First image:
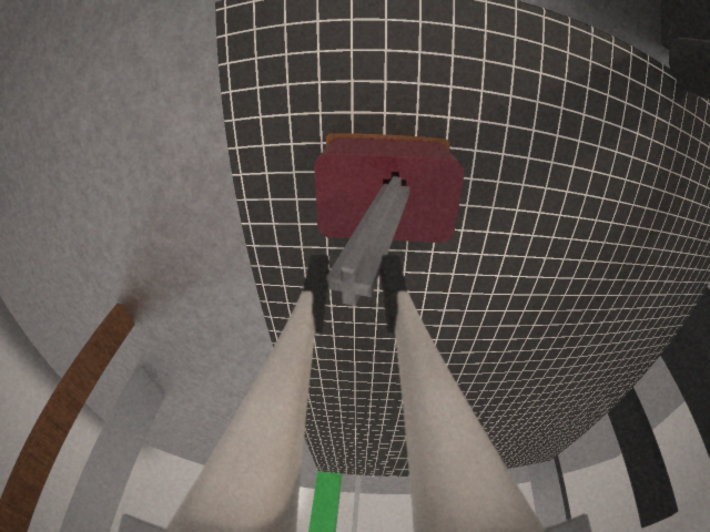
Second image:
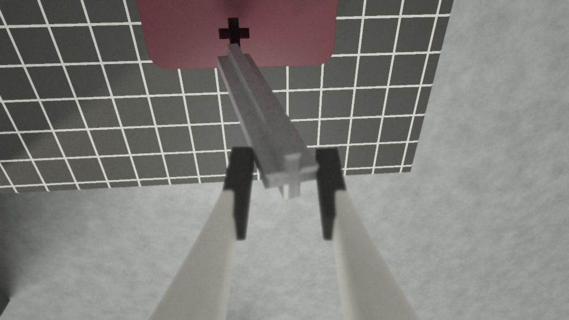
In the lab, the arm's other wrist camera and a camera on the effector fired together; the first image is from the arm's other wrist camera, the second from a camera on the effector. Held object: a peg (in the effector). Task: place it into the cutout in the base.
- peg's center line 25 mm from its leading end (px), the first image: (389, 203)
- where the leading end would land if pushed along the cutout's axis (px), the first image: (395, 175)
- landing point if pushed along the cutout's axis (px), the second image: (235, 43)
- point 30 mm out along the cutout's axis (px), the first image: (396, 199)
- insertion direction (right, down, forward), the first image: [0.08, -0.58, 0.81]
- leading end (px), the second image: (233, 59)
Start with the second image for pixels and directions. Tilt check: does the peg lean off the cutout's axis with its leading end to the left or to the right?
left
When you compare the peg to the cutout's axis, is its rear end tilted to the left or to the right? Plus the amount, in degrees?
12° right
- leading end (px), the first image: (396, 188)
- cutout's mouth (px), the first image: (394, 183)
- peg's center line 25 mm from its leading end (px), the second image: (242, 78)
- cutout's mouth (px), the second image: (234, 33)
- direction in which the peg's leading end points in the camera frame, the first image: [0.28, -0.55, 0.78]
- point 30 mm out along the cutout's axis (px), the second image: (231, 51)
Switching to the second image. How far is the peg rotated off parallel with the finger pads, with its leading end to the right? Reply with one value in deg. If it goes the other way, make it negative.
-16
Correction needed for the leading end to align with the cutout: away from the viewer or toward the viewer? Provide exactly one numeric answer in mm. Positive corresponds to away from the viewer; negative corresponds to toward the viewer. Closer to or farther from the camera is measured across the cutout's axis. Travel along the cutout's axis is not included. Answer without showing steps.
-5.3
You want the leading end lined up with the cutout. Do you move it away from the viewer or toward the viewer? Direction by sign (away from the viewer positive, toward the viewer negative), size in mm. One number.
-5.3
